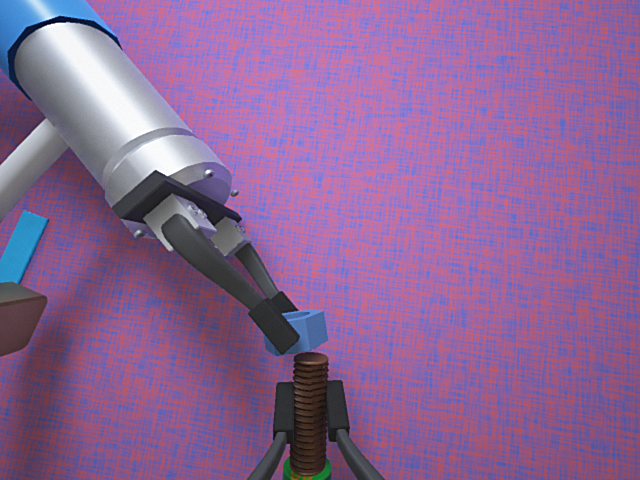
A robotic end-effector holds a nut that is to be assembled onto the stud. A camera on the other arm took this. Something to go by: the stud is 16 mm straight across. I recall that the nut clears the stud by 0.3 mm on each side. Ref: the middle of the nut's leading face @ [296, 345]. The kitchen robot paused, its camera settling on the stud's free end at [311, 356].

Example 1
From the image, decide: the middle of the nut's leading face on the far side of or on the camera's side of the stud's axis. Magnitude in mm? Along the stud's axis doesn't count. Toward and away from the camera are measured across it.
6.8 mm to the far side

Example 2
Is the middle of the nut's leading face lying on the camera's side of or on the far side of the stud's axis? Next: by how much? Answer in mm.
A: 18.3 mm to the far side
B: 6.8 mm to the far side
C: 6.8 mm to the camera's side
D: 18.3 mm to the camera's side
B

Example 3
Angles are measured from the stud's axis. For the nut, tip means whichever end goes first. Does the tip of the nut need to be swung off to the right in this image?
No.
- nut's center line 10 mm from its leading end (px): [293, 323]
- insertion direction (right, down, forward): [-0.03, 1.00, -0.08]
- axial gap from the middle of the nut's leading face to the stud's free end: 3.0 mm
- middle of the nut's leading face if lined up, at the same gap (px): [311, 349]
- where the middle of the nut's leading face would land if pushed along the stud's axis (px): [296, 352]
